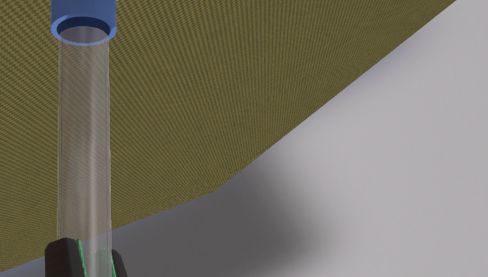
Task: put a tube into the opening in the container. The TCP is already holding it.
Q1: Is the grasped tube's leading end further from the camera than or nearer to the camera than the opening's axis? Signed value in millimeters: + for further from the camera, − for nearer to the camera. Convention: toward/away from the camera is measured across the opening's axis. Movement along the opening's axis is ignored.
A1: 0.0
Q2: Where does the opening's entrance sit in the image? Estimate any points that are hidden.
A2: [83, 30]
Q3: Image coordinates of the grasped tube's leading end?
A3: [83, 38]
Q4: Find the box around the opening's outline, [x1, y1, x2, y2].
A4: [56, 16, 110, 43]
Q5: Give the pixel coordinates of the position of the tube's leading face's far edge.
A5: [83, 49]
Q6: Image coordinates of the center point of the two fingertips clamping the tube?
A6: [84, 247]
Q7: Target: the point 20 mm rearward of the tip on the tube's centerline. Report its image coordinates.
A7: [84, 124]
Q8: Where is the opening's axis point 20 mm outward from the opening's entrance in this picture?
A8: [84, 116]
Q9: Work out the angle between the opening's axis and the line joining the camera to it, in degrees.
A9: 61
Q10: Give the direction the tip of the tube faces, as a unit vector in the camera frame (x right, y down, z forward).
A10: [-0.02, -0.97, 0.25]
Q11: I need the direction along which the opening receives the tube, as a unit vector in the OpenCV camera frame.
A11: [-0.03, -0.97, 0.25]
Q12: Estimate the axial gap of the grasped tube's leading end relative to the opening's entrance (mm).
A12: 2.0
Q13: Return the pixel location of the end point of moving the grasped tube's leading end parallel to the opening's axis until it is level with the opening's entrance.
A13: [83, 30]
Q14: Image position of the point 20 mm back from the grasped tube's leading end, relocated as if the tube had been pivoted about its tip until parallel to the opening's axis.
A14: [84, 124]
